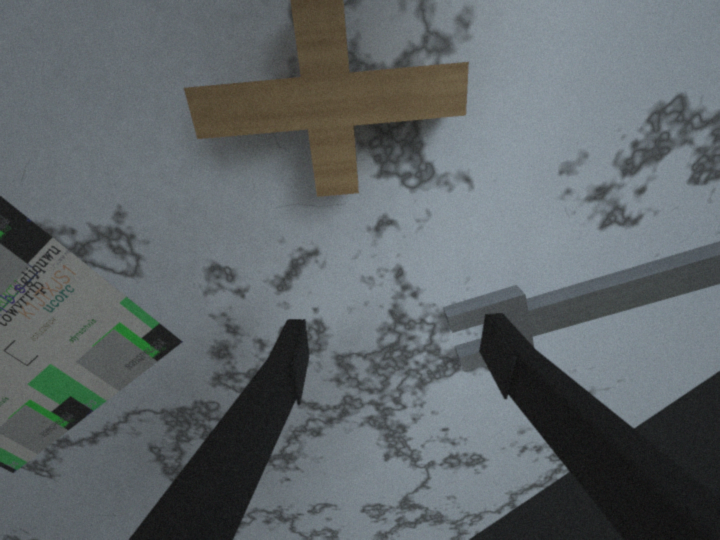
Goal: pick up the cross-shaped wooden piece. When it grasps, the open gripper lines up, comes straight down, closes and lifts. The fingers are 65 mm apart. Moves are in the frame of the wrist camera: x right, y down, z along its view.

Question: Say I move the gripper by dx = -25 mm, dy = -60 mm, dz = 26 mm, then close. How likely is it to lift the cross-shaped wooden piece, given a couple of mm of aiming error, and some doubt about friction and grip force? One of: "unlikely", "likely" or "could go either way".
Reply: likely

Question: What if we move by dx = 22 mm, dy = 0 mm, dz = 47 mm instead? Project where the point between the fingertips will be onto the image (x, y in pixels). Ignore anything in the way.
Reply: [428, 317]
